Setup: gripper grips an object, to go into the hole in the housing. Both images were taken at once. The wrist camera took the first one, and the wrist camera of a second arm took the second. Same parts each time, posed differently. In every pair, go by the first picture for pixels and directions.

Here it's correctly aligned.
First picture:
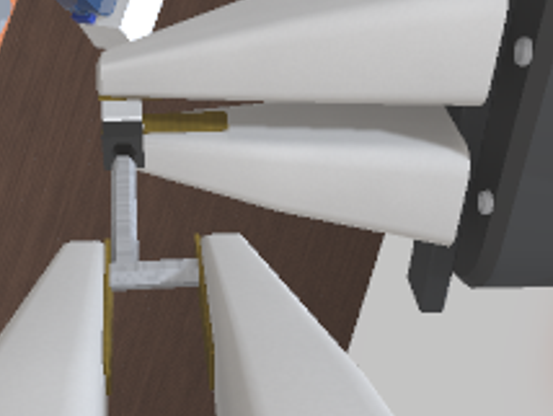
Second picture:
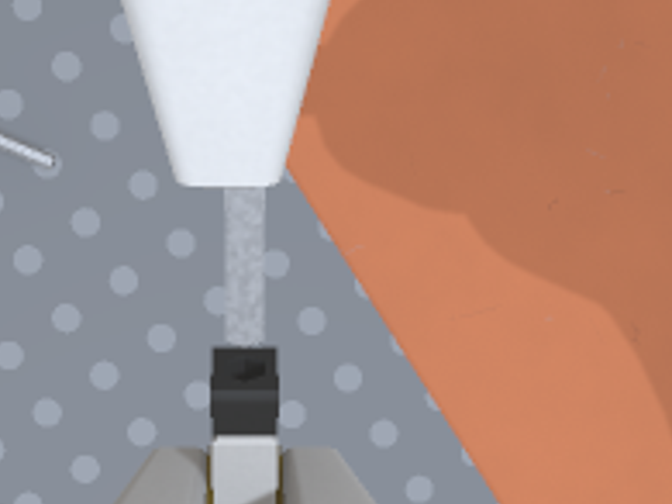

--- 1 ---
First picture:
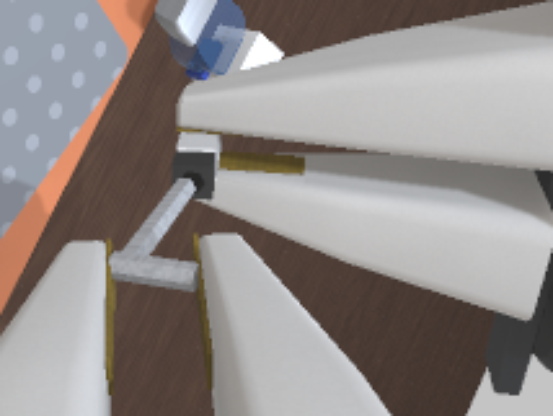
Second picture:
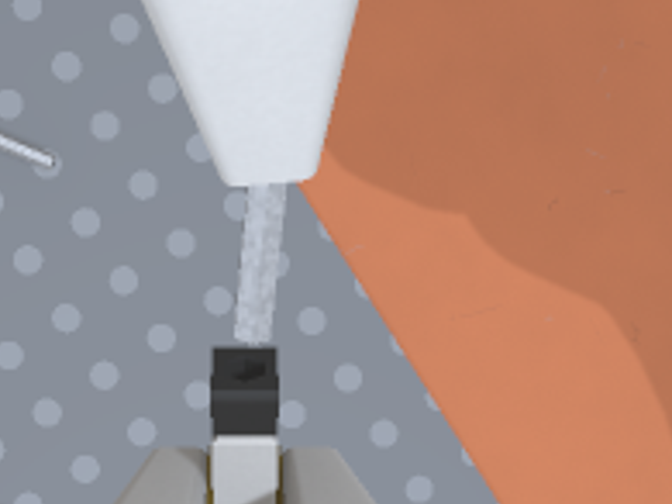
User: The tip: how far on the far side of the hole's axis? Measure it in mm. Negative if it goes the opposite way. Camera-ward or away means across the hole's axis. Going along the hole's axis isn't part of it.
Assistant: -0.5
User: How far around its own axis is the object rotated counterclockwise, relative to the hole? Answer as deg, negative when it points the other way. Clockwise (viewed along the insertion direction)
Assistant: 1
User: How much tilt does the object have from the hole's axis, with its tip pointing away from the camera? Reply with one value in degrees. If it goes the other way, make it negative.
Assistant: 3
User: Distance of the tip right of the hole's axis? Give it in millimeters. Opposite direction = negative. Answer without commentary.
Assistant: -1.2
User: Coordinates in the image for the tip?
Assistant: (185, 187)
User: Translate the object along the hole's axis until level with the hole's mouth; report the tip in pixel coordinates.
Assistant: (187, 179)
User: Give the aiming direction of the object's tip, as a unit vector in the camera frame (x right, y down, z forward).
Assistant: [0.33, -0.43, 0.84]
